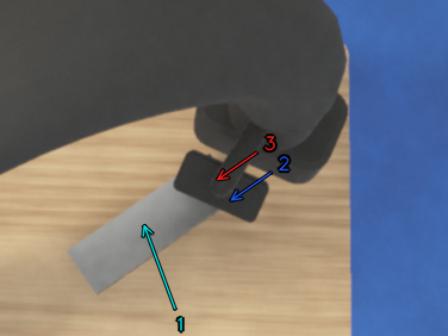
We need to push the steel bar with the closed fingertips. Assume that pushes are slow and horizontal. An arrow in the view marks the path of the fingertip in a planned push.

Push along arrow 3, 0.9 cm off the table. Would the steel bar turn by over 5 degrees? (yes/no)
no
